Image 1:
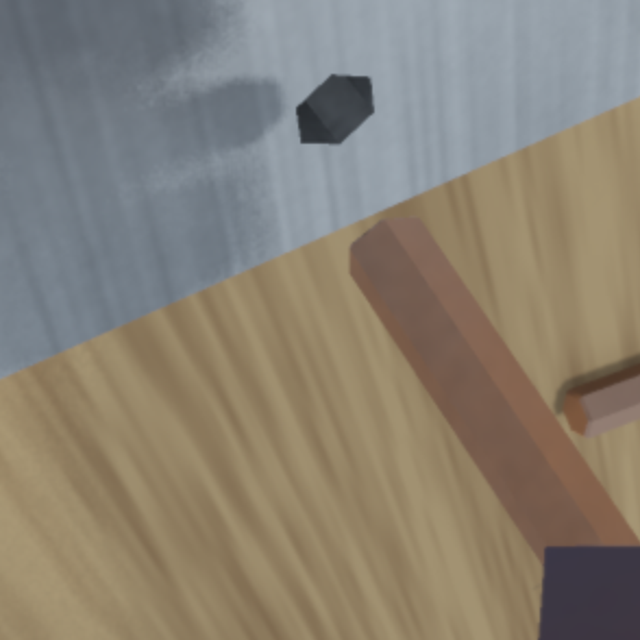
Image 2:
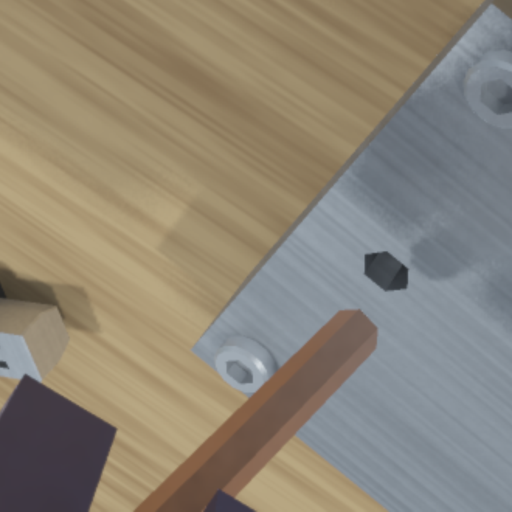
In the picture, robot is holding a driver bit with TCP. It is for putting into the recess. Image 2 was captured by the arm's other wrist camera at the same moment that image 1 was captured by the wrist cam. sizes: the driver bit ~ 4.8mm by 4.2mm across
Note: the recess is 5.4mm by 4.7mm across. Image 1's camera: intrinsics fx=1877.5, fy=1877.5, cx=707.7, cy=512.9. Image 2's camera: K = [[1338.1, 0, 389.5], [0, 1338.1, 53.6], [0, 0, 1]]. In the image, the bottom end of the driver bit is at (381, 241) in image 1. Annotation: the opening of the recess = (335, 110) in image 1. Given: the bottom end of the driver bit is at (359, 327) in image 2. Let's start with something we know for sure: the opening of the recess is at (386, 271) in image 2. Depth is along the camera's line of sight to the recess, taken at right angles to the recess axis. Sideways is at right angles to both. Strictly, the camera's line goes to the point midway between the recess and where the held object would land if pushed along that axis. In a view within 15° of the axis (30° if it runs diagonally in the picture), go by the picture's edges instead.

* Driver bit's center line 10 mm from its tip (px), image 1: (479, 387)
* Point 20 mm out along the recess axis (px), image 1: (528, 352)
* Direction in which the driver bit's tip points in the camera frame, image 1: [-0.55, -0.79, 0.27]
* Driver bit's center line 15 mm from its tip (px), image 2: (261, 426)
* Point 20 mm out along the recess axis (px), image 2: (292, 416)
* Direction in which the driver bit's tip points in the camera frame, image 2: [0.52, -0.39, 0.76]
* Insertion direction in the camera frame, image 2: [0.40, -0.50, 0.76]
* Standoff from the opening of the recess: 9.9 mm
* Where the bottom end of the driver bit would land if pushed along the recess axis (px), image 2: (402, 259)
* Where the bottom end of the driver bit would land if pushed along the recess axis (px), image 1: (290, 124)
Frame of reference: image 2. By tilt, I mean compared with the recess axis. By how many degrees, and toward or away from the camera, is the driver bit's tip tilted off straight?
2 degrees, away from the camera.
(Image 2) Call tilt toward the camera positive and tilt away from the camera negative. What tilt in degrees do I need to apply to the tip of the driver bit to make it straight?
+2°
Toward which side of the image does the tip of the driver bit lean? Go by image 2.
Right
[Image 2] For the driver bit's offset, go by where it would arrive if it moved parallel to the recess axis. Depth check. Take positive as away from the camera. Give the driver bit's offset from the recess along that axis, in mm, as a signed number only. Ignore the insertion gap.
-2.7
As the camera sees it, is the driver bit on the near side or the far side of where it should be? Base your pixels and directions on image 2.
the near side
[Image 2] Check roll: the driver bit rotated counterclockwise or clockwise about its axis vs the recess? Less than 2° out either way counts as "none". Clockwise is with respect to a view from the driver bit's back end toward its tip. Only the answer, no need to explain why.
none
